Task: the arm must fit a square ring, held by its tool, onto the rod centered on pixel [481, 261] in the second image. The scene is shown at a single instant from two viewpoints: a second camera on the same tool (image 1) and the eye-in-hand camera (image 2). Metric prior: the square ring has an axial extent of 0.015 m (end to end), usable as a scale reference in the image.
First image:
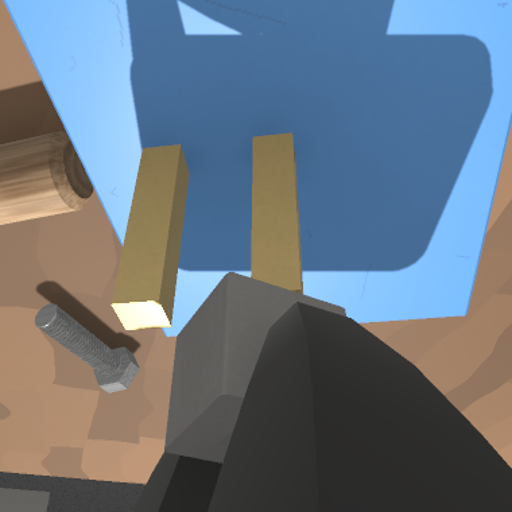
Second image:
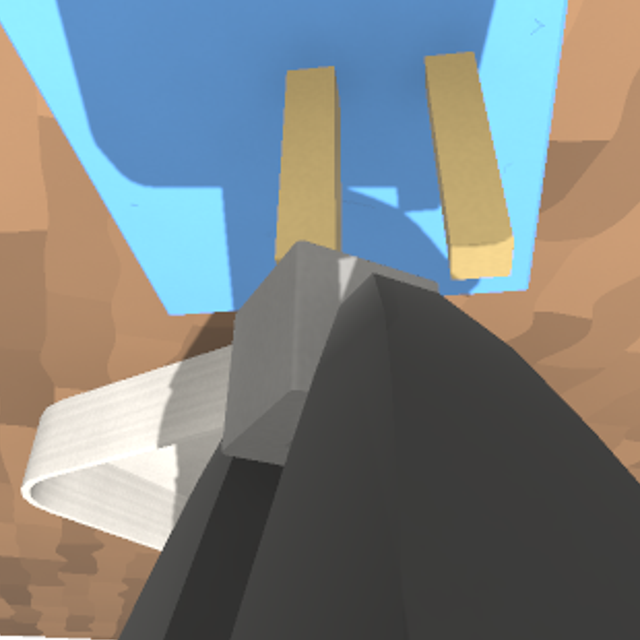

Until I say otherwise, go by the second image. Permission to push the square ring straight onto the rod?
Not yet. Twist the square ring 35° anticlockwise, as seen from its back end. Move the square ring 15.8 mm to the right and 0.8 mm toward the viewer. Then push it straight on.
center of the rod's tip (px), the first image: (141, 315)
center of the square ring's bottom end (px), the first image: (258, 322)
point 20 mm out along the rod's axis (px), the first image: (117, 468)
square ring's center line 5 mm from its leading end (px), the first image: (258, 357)
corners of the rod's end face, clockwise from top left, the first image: (111, 304), (159, 300), (171, 326), (126, 330)
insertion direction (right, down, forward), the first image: [0.00, -0.75, 0.66]
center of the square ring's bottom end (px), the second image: (333, 298)
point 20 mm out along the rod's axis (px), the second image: (514, 450)
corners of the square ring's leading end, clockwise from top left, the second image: (298, 236), (441, 281), (362, 348), (233, 314)
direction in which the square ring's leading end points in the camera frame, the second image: [0.00, -0.76, 0.65]
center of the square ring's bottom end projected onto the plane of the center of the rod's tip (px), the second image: (333, 276)
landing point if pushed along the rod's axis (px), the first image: (258, 303)
